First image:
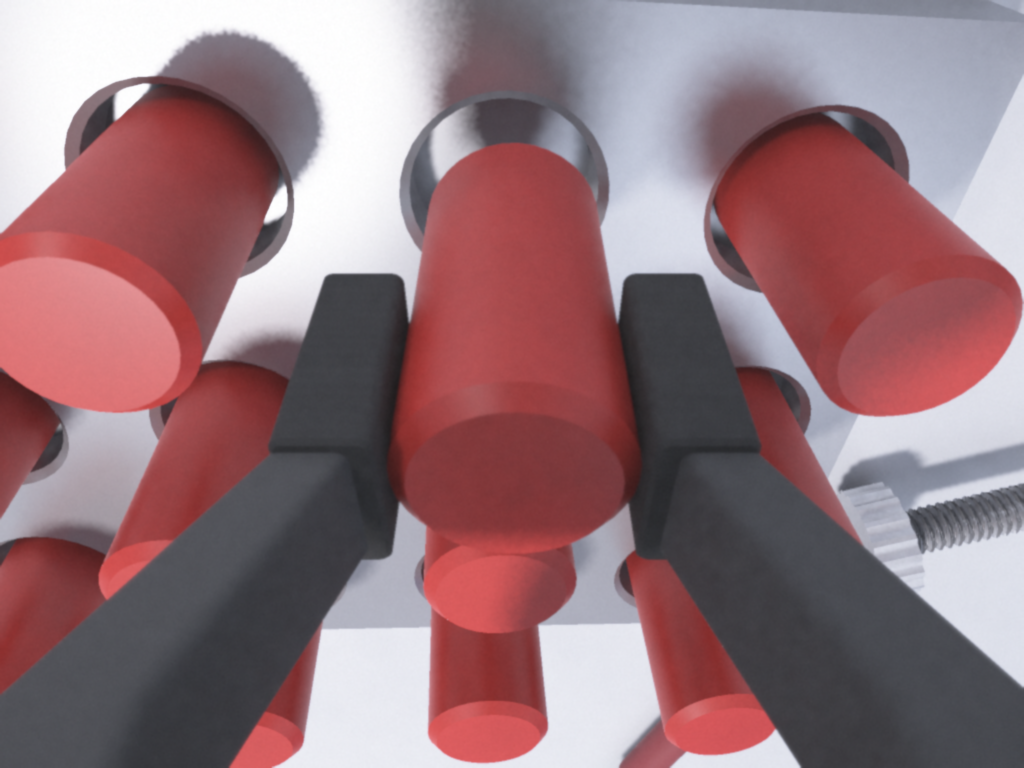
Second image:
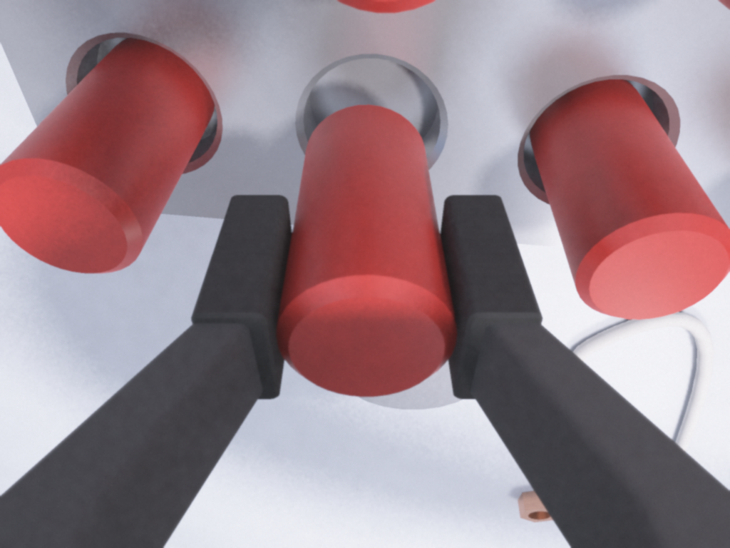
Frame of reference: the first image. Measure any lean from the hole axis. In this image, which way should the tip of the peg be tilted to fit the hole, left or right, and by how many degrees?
Left, 3.7 degrees
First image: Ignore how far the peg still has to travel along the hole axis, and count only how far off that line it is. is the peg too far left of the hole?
no
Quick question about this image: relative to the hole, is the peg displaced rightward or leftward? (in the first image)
It's displaced rightward.
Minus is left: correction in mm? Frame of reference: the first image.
-1 mm
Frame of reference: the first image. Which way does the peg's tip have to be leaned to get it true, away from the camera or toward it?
Away
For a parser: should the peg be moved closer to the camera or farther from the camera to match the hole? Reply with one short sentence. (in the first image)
It should be moved farther from the camera.
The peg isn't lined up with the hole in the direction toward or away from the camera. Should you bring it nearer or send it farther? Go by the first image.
Farther
